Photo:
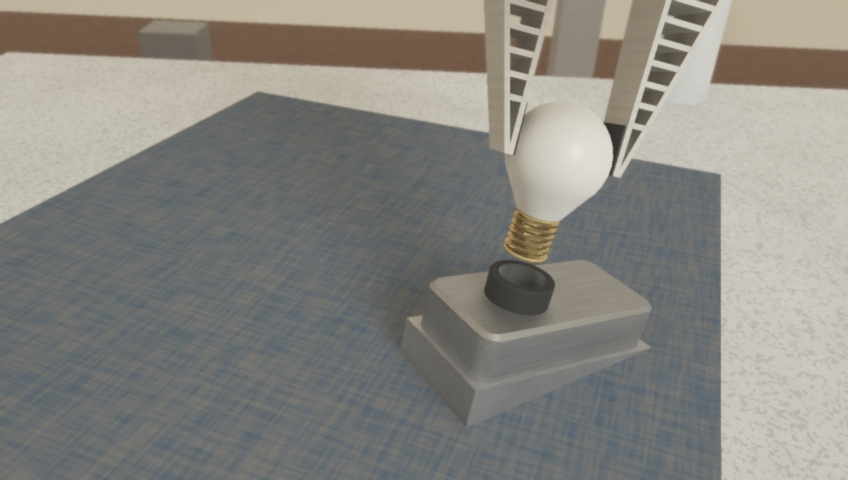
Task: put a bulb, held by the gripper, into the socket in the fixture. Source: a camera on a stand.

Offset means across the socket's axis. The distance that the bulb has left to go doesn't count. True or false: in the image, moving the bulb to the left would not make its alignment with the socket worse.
False
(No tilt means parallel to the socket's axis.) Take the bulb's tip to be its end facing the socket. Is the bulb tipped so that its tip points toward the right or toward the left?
Its tip points toward the left.
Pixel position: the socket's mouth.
x=522, y=275
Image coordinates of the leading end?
x=524, y=252
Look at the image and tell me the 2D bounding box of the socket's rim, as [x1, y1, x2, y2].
[499, 263, 546, 287]
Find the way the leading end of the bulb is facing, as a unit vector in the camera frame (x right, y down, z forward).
[-0.24, 0.88, 0.41]
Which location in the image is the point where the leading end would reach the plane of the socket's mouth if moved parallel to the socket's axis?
x=519, y=270
